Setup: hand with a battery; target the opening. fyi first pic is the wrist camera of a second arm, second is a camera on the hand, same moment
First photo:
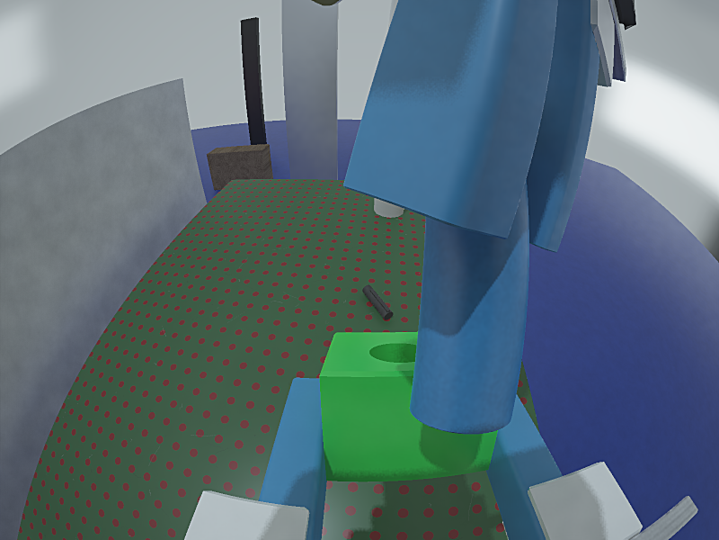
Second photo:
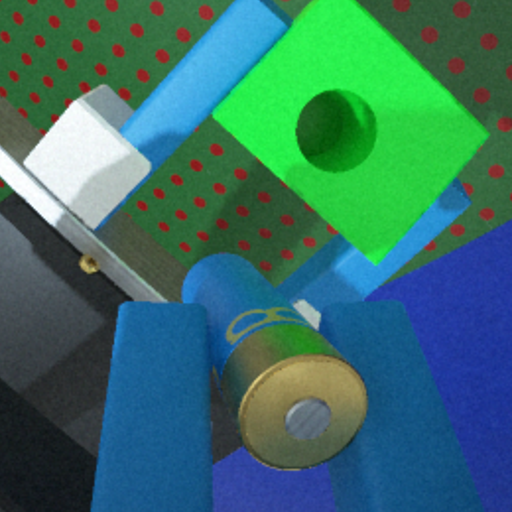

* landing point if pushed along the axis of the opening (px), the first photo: (458, 427)
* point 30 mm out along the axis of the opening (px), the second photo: (383, 145)
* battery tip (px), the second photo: (221, 291)
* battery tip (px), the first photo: (460, 413)
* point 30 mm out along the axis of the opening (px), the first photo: (401, 228)

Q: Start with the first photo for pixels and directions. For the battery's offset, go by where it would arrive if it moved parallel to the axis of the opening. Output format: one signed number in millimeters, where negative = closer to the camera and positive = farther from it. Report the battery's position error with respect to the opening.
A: -33

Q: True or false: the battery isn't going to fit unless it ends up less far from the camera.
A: False
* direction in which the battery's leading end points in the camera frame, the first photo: [-0.08, 0.99, -0.07]

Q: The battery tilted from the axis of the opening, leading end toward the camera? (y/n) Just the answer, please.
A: yes

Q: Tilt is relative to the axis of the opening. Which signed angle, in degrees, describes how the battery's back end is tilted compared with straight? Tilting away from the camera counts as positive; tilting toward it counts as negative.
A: +8°
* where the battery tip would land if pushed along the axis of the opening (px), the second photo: (221, 287)
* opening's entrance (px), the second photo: (337, 131)

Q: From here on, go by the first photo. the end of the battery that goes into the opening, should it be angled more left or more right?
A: right
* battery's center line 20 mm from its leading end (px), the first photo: (476, 268)
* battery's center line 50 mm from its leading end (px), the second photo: (305, 416)
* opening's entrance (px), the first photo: (399, 352)

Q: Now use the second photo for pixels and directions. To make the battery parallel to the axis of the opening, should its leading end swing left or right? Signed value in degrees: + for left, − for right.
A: -8

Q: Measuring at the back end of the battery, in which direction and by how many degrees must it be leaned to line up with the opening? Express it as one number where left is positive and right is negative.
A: +8°
